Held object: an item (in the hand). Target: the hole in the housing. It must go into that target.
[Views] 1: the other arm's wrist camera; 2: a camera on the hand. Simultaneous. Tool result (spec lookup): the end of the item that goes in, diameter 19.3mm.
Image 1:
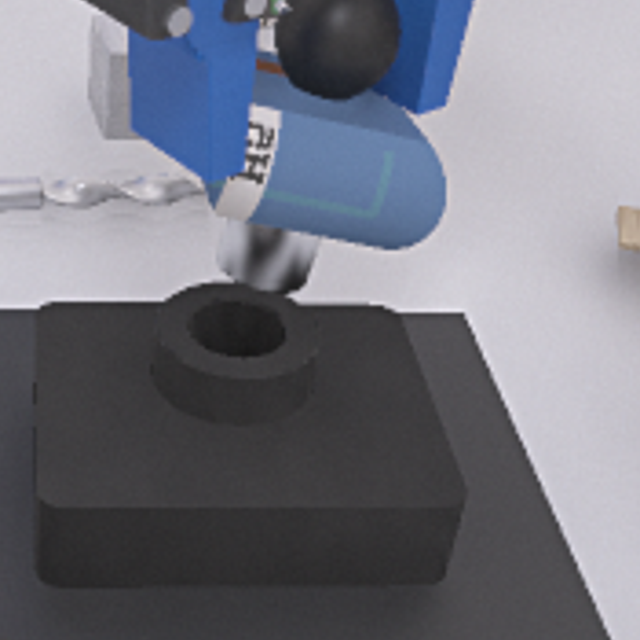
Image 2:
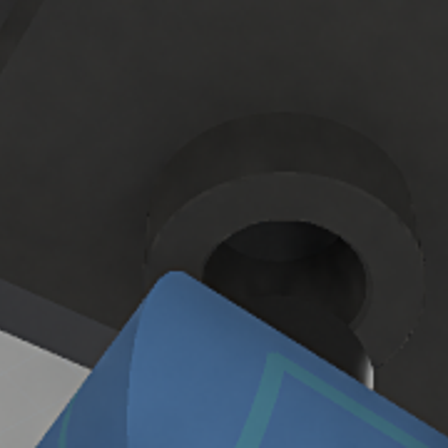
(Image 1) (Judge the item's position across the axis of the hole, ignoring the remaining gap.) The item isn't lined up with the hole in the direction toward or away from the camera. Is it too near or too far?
Too near
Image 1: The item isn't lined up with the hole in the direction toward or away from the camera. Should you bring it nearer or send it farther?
Farther
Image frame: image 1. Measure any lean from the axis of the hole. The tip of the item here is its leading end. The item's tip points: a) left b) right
a
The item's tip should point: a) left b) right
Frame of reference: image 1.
b
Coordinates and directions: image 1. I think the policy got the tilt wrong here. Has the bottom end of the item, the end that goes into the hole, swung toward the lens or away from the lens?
toward
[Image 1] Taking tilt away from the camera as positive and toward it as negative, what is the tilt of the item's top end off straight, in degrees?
+9.8°
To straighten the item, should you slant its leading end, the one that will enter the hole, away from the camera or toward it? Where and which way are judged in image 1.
away
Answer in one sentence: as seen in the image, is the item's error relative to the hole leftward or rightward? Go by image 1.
Its error is rightward.
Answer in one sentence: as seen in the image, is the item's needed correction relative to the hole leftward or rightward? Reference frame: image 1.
Its needed correction is leftward.
